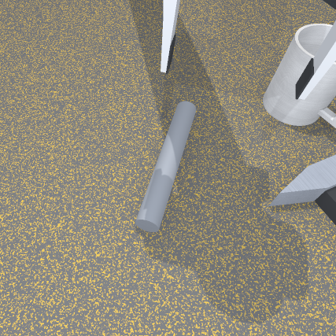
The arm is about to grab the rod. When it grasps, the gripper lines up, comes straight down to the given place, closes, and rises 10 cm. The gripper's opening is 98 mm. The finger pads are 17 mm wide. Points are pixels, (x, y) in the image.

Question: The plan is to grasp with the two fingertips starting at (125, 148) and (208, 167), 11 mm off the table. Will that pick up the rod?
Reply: Yes
